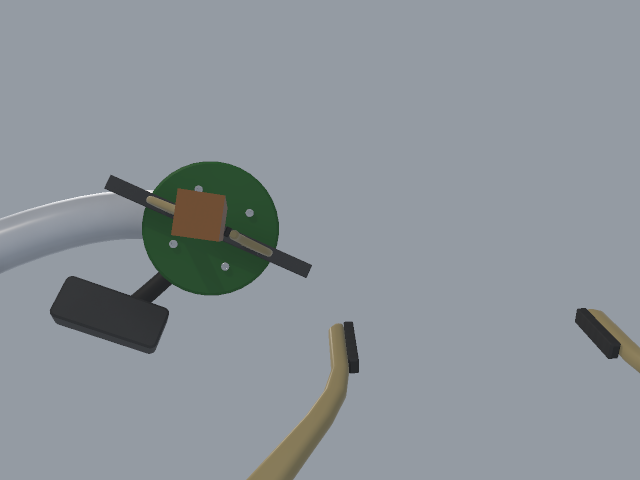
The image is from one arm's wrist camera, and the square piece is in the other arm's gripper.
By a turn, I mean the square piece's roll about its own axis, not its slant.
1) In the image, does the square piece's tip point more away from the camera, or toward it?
Toward
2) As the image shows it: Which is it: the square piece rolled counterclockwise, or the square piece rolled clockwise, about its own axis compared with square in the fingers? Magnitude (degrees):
16 degrees counterclockwise
